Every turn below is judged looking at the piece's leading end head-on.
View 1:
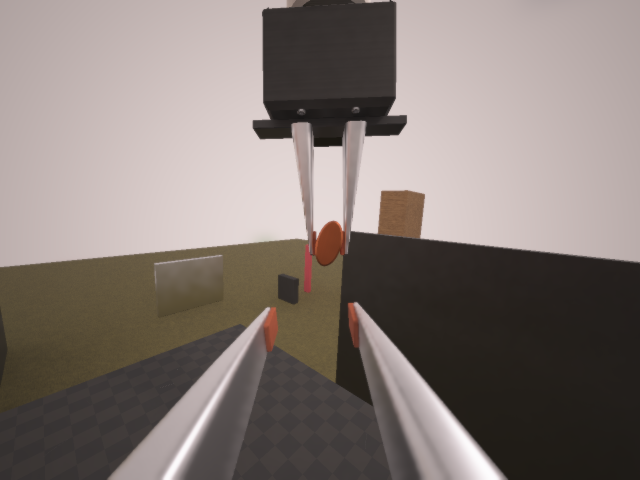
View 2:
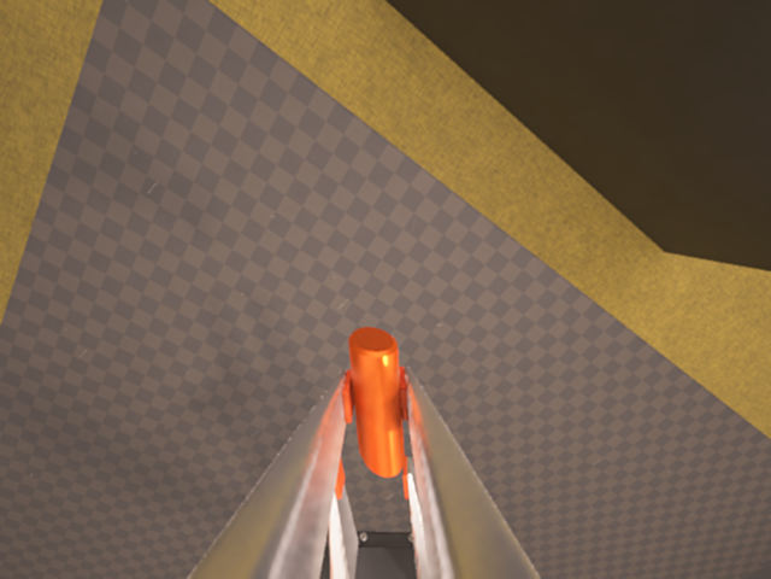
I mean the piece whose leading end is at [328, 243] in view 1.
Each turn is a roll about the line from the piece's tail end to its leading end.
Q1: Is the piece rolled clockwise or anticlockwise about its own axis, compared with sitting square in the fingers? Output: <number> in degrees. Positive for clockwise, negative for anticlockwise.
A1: +16
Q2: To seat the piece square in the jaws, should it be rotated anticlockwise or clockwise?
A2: anticlockwise
